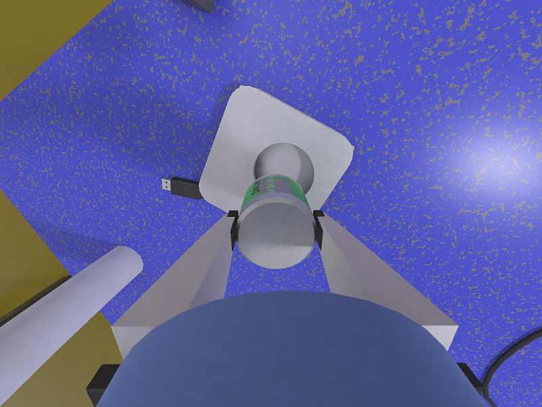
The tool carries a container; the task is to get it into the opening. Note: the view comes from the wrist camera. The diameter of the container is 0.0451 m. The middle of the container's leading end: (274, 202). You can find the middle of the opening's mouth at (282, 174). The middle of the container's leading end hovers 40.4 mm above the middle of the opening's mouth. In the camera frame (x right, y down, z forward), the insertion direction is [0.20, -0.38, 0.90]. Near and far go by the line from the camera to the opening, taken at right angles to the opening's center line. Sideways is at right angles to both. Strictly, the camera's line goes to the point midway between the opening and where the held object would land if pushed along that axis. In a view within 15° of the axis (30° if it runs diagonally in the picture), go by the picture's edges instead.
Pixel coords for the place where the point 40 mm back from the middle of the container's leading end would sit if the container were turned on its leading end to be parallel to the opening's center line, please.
(261, 228)
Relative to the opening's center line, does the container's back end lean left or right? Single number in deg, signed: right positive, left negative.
+11
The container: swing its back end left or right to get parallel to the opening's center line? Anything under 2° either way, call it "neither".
left
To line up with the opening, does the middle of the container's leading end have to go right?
no
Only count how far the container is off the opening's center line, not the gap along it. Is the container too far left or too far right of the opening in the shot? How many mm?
Right, 5 mm
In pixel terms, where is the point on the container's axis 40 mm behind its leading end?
(275, 229)
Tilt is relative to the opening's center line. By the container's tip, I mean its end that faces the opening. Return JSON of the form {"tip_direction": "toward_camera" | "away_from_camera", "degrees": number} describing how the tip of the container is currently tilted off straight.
{"tip_direction": "away_from_camera", "degrees": 5}
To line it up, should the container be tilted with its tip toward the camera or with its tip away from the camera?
Tilt it 5° with its tip toward the camera.
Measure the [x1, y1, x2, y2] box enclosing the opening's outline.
[253, 142, 314, 202]
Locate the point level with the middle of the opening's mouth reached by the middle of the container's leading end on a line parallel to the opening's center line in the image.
(283, 185)
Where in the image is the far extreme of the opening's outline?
(269, 199)
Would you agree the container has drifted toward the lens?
No
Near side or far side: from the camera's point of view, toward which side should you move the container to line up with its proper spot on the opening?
Near side
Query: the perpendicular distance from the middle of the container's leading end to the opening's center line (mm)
11 mm
